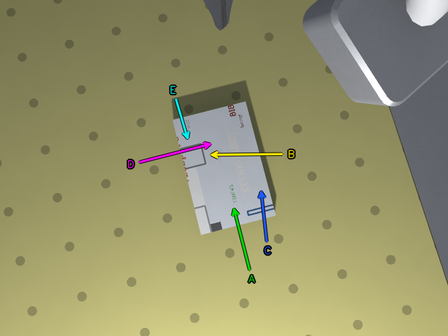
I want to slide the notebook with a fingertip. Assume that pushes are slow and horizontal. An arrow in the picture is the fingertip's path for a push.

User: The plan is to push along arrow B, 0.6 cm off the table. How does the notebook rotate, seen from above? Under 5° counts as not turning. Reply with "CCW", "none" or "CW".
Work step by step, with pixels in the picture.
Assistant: The push goes from (281, 154) to (211, 154).
In the picture, it goes mostly left.
The center of mass is at (223, 167).
The push's line passes above the center of mass.
Pushing left, above the center of mass, turns it counterclockwise.
Answer: CCW
